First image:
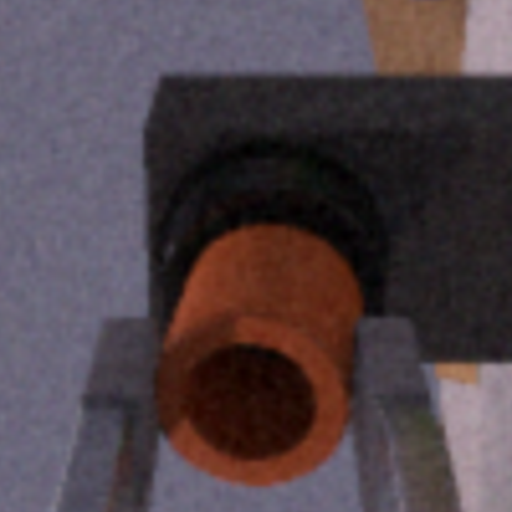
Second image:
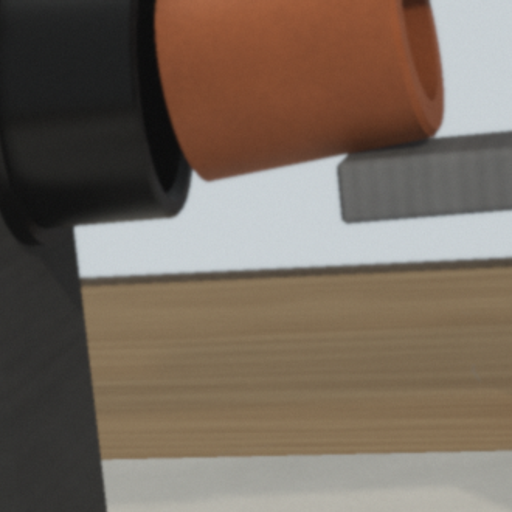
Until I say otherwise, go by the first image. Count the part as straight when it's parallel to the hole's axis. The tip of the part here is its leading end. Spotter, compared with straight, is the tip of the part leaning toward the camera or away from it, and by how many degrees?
Toward the camera, 3°
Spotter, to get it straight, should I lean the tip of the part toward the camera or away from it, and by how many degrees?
Away from the camera, 3°
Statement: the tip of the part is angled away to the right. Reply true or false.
true
